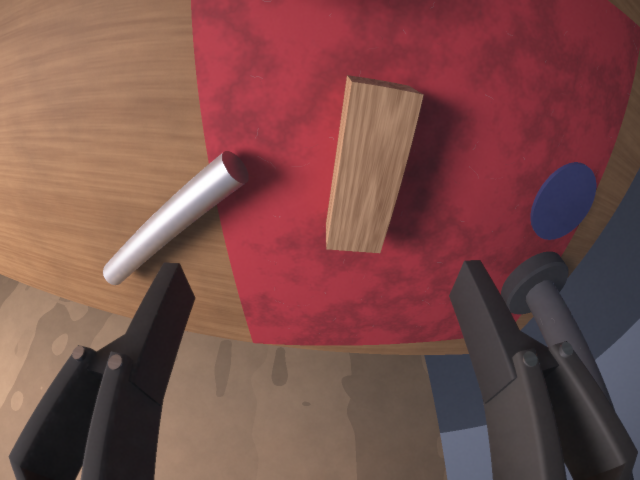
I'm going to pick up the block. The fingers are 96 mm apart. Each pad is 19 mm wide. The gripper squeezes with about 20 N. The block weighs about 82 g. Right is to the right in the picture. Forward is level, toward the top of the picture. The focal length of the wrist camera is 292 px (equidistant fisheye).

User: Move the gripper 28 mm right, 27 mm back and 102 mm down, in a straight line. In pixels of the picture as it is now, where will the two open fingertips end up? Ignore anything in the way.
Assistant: (291, 196) and (430, 197)

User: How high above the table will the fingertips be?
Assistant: 21 mm

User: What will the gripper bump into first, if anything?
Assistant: Nothing

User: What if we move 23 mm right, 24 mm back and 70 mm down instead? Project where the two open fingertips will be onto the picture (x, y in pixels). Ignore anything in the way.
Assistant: (277, 220) and (438, 220)

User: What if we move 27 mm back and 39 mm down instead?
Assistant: (227, 262) and (415, 260)
